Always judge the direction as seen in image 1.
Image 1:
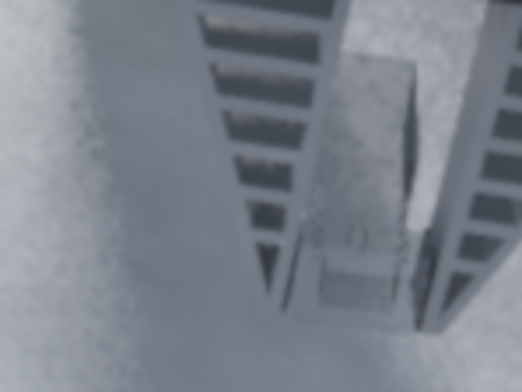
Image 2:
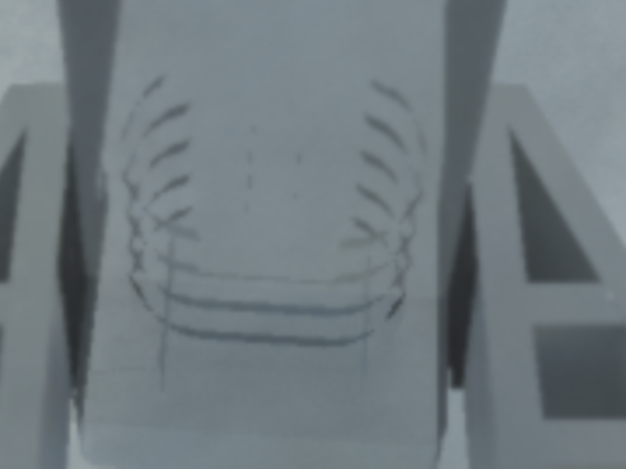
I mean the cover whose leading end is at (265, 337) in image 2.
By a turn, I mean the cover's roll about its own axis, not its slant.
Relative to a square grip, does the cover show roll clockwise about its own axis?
no
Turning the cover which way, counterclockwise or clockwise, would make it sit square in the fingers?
clockwise
